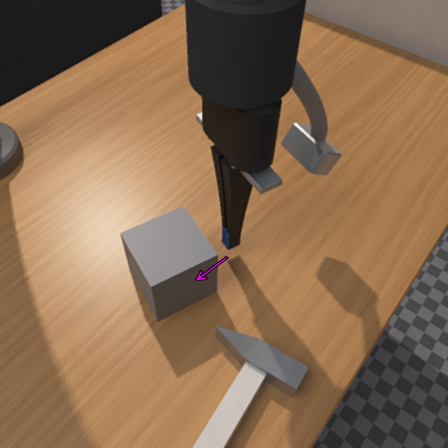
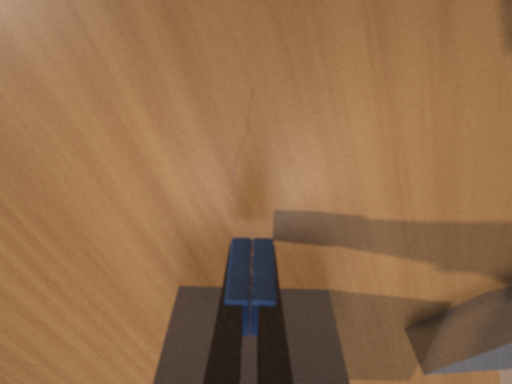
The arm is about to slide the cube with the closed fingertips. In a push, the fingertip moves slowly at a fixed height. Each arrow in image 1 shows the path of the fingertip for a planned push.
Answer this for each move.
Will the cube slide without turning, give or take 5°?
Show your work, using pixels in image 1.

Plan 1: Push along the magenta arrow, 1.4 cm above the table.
Center of mass: (170, 263)
Path: (226, 257) to (197, 279)
Looking along the push, its line passes 2.0 cm left of the center of mass.
Pushing on the left turns it clockwise.
Answer: No.
